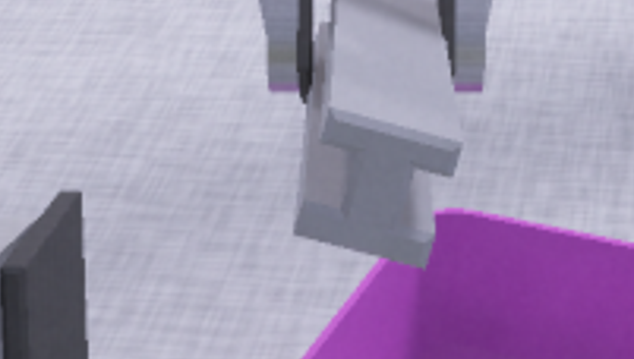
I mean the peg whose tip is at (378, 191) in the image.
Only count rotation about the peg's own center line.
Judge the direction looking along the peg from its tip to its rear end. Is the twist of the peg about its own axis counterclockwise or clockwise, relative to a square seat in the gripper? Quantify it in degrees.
Clockwise, 16°
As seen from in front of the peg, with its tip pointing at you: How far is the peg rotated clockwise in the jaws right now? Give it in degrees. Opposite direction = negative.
16
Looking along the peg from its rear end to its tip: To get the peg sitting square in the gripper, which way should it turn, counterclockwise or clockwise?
Clockwise
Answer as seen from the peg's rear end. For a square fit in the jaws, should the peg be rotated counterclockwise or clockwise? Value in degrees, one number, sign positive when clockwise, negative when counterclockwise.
16
